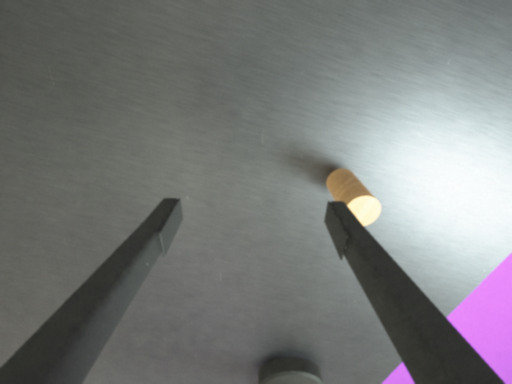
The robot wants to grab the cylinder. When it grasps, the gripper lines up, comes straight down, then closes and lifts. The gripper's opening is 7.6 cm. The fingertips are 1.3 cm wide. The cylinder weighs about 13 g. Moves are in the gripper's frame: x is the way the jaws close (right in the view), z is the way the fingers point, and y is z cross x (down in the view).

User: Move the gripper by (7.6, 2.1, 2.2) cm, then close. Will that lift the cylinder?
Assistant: No.

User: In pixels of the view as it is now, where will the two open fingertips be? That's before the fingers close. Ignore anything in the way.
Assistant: (312, 220) and (429, 223)

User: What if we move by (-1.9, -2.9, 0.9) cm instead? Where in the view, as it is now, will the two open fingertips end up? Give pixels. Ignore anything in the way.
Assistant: (142, 149) and (292, 152)

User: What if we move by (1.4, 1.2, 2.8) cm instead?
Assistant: (216, 202) and (333, 204)
